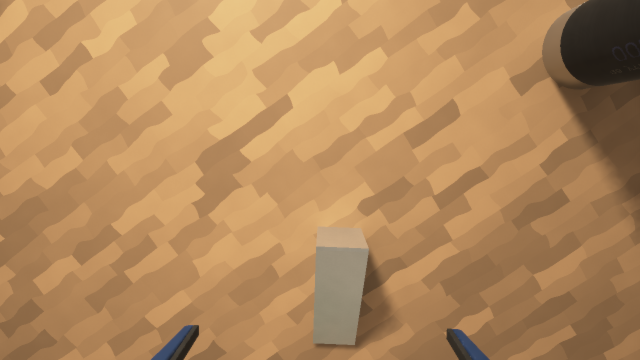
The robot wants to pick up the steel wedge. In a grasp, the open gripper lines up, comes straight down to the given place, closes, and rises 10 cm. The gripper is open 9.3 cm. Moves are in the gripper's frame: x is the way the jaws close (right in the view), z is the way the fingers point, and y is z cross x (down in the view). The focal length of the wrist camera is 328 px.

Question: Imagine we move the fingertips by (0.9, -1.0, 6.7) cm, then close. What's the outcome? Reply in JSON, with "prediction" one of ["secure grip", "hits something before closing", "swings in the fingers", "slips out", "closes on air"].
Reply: {"prediction": "secure grip"}

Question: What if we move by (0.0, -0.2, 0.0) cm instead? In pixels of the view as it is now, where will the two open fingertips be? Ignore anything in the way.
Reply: (198, 325) and (445, 328)

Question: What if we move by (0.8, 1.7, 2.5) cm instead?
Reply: (239, 332) and (442, 335)

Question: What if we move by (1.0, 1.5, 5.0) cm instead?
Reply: (254, 300) and (428, 302)
